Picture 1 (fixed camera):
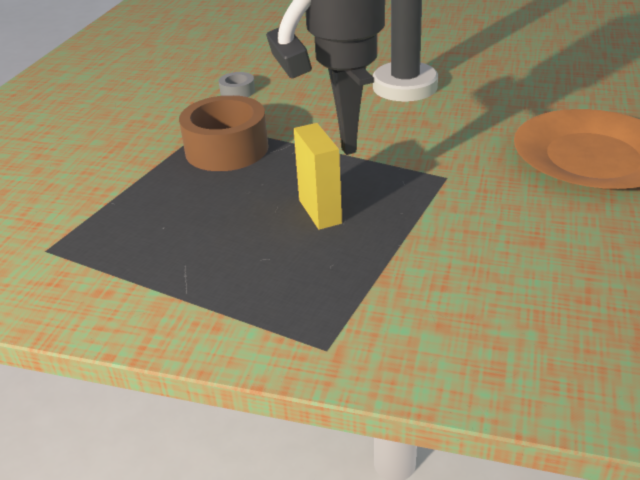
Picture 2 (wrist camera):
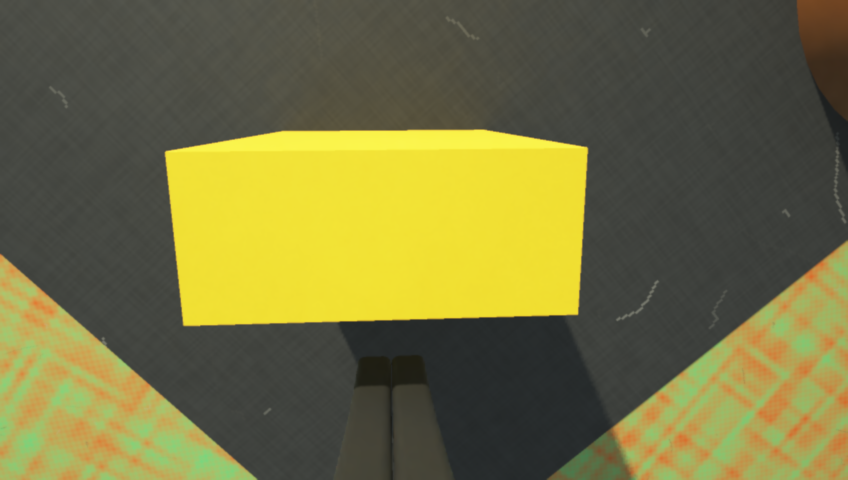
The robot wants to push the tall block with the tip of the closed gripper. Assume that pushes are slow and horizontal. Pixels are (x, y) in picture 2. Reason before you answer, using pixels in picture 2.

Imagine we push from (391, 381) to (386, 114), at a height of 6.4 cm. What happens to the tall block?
Center of mass: (384, 195)
The push is 6.4 cm up, and the edge of the base is 1.3 cm past the center of mass.
Tipping takes table friction over about 0.2, and most tables have more.
Answer: It starts to tip over.
